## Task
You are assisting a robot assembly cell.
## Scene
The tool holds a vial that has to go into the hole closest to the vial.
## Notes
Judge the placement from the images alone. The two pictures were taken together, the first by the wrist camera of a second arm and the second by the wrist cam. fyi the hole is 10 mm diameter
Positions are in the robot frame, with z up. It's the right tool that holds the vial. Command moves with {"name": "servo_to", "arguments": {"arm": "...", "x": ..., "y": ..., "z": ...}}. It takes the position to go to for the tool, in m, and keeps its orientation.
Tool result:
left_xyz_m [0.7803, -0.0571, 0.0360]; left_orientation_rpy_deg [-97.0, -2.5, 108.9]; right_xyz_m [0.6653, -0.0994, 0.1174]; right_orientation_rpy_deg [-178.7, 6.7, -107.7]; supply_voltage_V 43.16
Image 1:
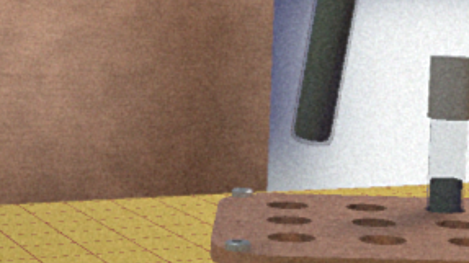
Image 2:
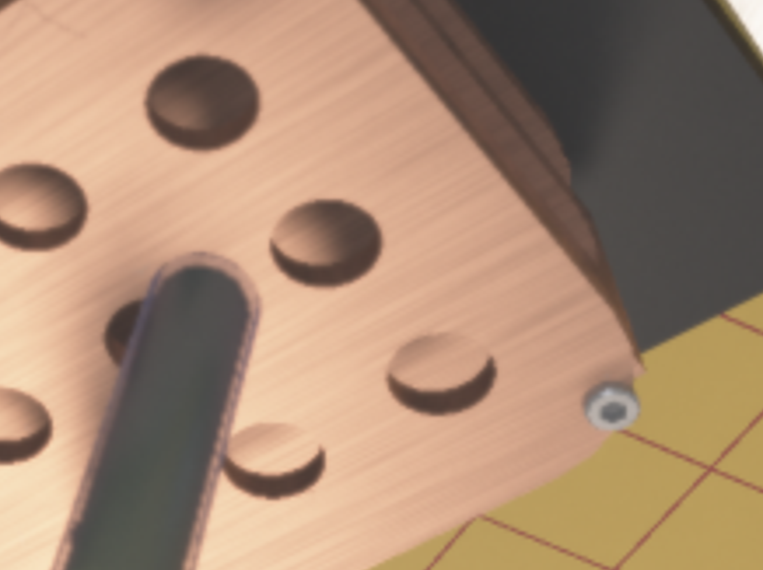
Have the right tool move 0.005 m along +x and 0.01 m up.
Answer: {"name": "servo_to", "arguments": {"arm": "right", "x": 0.6703, "y": -0.0994, "z": 0.1274}}
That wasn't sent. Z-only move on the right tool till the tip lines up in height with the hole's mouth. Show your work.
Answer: Now at [0.6653, -0.0994, 0.1174]
Move by [0.0000, 0.0000, -0.0196]
x: 0.6653 + 0.0000 = 0.6653
y: -0.0994 + 0.0000 = -0.0994
z: 0.1174 - 0.0196 = 0.0978
Answer: {"name": "servo_to", "arguments": {"arm": "right", "x": 0.6653, "y": -0.0994, "z": 0.0978}}
